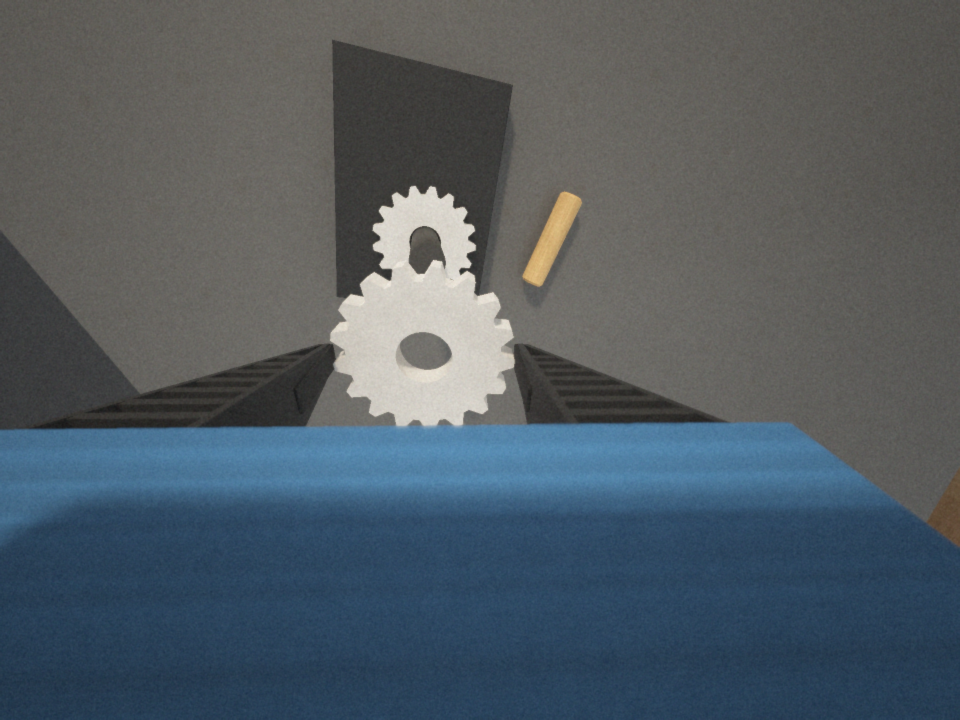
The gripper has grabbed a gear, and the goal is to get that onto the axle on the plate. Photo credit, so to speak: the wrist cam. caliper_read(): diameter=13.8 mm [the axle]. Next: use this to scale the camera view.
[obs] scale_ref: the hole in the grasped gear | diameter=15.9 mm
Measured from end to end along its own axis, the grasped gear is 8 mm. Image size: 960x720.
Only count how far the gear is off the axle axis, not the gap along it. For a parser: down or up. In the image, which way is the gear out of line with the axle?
down

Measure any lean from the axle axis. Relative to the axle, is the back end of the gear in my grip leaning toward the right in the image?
No

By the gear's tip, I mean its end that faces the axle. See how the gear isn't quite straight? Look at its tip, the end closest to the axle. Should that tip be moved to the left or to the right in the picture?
Left

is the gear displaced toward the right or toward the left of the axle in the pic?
toward the left
